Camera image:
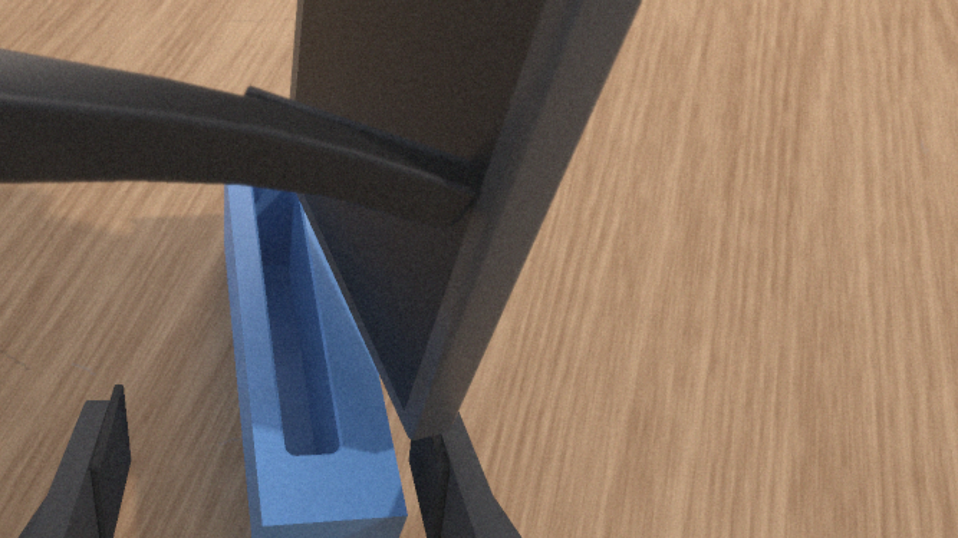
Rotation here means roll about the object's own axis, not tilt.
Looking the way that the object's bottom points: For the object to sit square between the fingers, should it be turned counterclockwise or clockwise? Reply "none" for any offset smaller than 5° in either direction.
Clockwise
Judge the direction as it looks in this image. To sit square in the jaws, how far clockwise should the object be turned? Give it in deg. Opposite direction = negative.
12
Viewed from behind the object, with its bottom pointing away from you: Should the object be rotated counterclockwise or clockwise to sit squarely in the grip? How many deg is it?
Clockwise, 12°
